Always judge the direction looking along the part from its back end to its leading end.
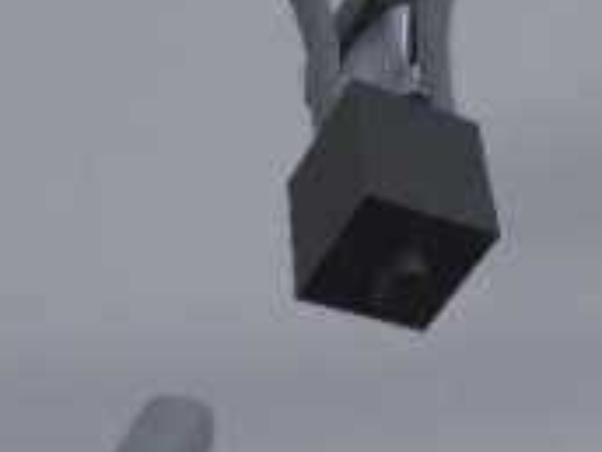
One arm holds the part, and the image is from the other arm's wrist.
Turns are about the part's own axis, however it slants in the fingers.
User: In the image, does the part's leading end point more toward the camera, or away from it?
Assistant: toward

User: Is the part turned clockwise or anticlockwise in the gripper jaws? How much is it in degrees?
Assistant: 28.3° anticlockwise
